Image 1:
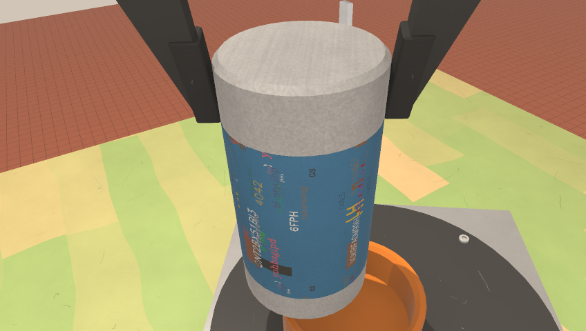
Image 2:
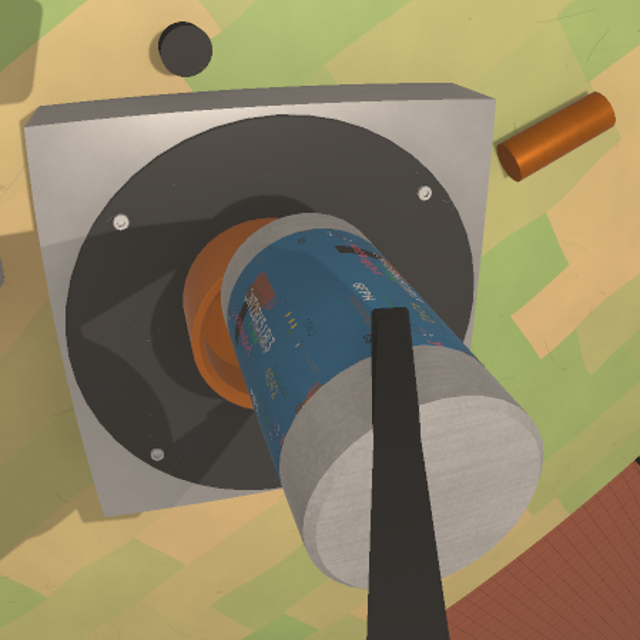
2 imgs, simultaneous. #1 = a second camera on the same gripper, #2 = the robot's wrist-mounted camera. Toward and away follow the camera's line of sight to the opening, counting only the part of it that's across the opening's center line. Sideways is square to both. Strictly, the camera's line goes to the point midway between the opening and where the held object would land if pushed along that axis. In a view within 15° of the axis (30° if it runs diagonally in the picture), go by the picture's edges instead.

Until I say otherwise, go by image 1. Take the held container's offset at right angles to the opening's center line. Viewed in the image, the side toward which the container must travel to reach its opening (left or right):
Right
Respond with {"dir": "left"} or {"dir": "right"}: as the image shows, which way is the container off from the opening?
{"dir": "left"}
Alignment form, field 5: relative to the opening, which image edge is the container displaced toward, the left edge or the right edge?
Left edge
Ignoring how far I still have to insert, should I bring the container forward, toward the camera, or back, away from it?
I should bring it forward.
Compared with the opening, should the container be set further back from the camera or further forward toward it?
Further forward
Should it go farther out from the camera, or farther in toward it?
Farther in toward the camera, 4.8 mm.
